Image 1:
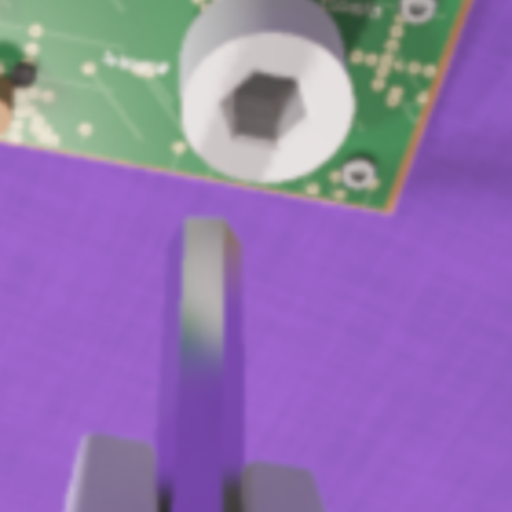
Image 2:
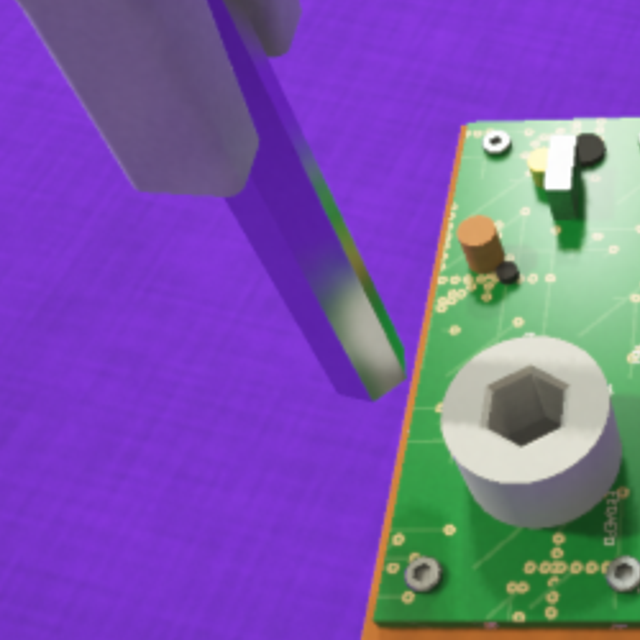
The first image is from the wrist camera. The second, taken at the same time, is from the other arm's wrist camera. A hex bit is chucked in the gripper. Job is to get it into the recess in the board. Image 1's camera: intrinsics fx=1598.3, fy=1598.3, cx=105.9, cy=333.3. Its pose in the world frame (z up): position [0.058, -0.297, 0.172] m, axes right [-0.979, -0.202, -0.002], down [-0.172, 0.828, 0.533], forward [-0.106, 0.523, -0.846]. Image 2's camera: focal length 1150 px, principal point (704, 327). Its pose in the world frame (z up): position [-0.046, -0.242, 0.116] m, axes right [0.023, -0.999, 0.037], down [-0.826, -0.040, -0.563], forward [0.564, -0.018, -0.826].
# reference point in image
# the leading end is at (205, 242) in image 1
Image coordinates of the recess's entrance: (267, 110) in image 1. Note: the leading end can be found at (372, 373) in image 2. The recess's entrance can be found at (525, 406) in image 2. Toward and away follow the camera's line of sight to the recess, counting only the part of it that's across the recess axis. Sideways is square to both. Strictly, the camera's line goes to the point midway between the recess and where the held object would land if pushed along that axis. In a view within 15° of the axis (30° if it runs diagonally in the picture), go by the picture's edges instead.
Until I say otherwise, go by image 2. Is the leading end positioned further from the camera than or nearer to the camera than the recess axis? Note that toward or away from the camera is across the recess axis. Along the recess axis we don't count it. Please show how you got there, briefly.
Image 2: leading end at (372, 373), recess at (525, 406)
Image 1: leading end at (205, 242), recess at (267, 110)
Let g be the gap along the axis, d the offset away from image 2's camera, and s the offset to the right in image 2
s ≈ -14.5 mm
In image 2 it looks 10.1 mm out along the axis: 0.54 g + 0.84 d + 0.08 s = 10.1
In image 1 it looks -9.5 mm across the axis (right is positive): -0.99 d - 0.14 s = -9.5
Solving: g = 2.7 mm, d = 11.6 mm
So: further

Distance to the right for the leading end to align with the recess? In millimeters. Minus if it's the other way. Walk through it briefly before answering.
Leading end at (372, 373), recess at (525, 406)
Gap along the axis ≈ 2.8 mm
Pushed straight in, it lands at (379, 385)
Its miss has a component of 123.0 px to the left
Scale that way ≈ 8.47 px/mm
Offset = 123.0 / 8.47 = 14.5 mm
So: 14.5

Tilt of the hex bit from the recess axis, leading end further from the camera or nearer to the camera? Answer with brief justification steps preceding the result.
Leading end at (372, 373)
30 mm back along its center line: (283, 202)
If it were straight, that would be at (282, 212)
The difference has a component of 8.6 px further from the camera
At about 7.2 px/mm, that's 8.6 / 7.2 = 1.2 mm
Its rear end leans asin(1.2 / 30) = 2° that way, so its leading end points nearer to the camera
So: nearer

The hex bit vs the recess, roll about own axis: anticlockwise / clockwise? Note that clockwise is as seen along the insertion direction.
anticlockwise
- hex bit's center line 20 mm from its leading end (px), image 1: (202, 340)
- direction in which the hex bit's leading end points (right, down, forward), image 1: [0.06, -0.61, 0.79]
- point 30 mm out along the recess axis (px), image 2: (467, 251)
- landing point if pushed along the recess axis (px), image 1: (204, 230)

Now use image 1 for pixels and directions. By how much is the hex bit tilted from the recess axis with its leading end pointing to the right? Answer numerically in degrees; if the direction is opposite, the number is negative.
2

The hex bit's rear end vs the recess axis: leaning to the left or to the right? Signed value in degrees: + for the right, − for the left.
-2
